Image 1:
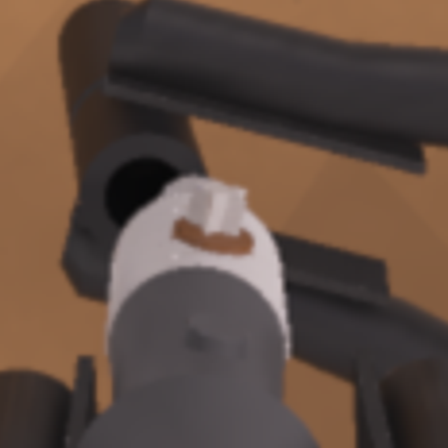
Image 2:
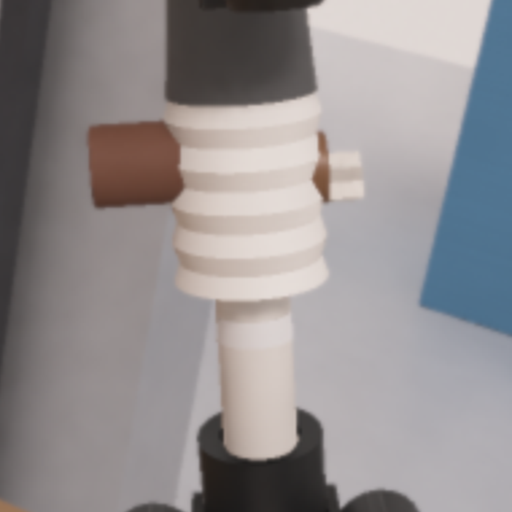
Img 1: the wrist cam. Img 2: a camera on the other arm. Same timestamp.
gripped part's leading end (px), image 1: (194, 211)
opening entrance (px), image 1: (146, 196)
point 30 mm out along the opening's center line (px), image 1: (186, 365)
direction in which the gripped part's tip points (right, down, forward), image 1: [0.09, -0.18, 0.98]
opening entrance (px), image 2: (259, 432)
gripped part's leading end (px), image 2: (260, 444)
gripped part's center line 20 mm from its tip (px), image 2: (246, 193)
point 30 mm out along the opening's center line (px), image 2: (233, 68)
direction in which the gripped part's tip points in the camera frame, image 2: [0.07, 0.97, 0.24]
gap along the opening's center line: 1 mm
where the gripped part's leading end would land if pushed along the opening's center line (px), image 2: (261, 456)
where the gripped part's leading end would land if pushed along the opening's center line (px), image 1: (193, 206)
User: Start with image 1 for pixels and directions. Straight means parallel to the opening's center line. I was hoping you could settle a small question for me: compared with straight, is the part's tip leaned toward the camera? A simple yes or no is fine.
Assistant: No
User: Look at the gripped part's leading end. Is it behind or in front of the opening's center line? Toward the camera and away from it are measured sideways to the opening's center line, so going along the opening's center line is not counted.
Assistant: behind
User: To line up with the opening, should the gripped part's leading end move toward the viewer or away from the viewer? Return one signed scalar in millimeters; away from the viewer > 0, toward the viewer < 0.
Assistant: -2
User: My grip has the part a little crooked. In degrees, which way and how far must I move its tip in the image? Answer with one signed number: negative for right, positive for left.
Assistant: 5°
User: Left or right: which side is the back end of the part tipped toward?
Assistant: Left
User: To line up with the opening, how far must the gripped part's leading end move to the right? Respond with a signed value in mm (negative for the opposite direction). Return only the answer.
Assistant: -3
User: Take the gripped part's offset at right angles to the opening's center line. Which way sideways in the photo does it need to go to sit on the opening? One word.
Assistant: left
